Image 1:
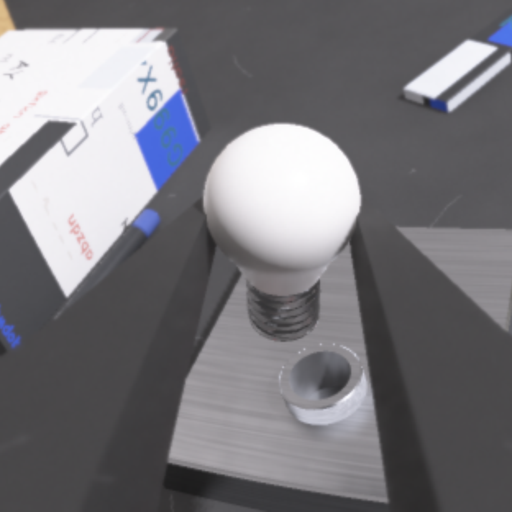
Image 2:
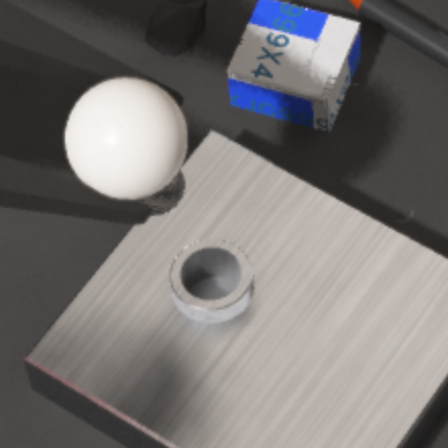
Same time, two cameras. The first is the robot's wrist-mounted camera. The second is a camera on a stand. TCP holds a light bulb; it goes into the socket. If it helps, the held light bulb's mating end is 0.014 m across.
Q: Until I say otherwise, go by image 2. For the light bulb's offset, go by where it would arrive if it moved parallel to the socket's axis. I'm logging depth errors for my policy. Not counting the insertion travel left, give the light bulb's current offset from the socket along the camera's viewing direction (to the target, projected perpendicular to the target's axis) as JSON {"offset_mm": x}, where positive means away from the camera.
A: {"offset_mm": 4.6}

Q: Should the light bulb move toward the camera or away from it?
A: toward

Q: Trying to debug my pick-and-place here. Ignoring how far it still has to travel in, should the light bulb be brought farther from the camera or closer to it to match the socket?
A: Closer

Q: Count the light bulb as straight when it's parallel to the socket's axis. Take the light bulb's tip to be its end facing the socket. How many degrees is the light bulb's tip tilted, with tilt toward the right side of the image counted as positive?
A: 9°

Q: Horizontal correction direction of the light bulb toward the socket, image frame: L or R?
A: R

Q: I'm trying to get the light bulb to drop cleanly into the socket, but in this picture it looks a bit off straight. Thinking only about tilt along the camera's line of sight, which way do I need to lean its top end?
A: Away from the camera
